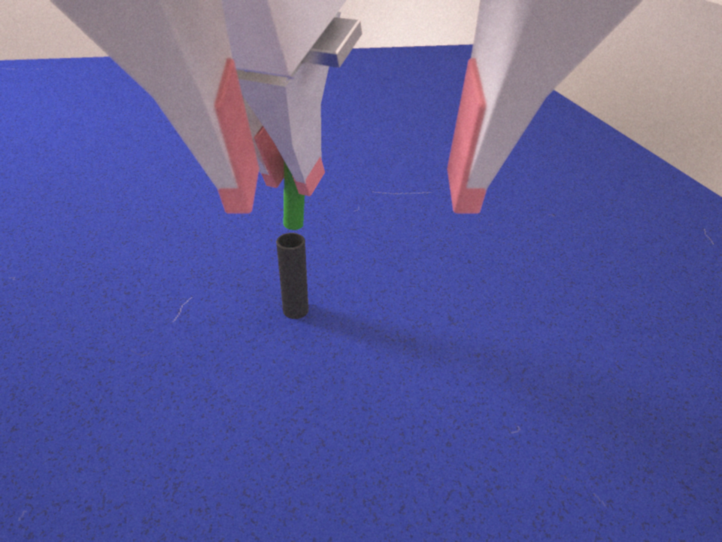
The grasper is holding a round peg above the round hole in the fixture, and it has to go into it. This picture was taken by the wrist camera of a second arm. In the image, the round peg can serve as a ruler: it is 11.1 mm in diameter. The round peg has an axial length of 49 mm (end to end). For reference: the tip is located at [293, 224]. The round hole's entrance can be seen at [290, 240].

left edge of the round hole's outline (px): [278, 241]
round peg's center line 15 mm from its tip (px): [294, 201]
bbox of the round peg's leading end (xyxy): [284, 219, 302, 230]
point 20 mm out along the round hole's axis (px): [288, 209]
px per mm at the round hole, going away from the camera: 1.1
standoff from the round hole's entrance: 8.0 mm
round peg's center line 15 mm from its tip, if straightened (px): [291, 201]
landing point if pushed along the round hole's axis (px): [294, 236]
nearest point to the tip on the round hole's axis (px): [289, 228]
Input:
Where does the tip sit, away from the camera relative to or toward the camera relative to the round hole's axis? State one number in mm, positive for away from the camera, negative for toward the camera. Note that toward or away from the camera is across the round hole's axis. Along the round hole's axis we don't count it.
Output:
+3.5
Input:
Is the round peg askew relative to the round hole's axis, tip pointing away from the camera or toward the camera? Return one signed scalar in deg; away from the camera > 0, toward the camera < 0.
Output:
+3
